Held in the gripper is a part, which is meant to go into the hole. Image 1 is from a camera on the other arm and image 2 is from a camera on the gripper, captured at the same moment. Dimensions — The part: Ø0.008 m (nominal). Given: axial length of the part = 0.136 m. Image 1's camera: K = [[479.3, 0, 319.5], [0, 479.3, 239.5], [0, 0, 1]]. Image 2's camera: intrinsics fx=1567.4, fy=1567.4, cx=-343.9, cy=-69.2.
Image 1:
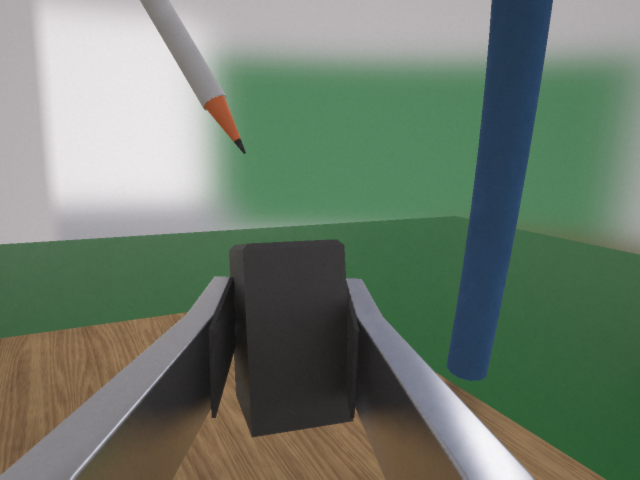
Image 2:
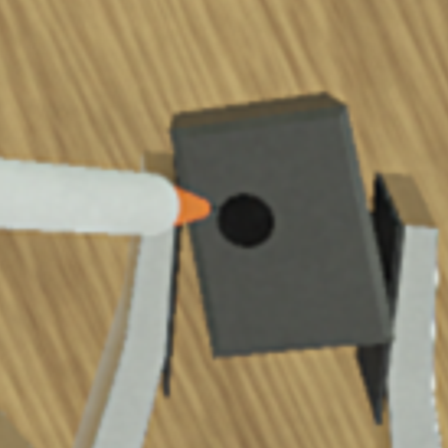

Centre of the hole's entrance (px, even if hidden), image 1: x=263, y=243
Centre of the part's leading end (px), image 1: x=244, y=153
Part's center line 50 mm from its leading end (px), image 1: x=164, y=17
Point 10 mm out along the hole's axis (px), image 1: x=262, y=209
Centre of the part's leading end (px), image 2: x=216, y=209
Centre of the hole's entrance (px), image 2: x=245, y=220
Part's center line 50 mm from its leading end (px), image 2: x=15, y=194
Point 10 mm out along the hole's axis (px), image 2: x=247, y=228
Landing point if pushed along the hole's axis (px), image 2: x=215, y=189
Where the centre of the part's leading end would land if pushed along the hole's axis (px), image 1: x=249, y=244

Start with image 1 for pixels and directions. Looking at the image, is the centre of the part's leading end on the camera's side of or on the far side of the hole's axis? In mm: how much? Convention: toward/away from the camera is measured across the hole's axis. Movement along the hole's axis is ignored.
Far side, 4.8 mm

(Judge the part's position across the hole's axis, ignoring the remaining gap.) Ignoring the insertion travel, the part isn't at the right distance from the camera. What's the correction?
Bring it closer to the camera.

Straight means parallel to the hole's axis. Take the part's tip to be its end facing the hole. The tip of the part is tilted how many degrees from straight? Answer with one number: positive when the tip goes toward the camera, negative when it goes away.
+8.1°

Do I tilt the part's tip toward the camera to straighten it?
No.
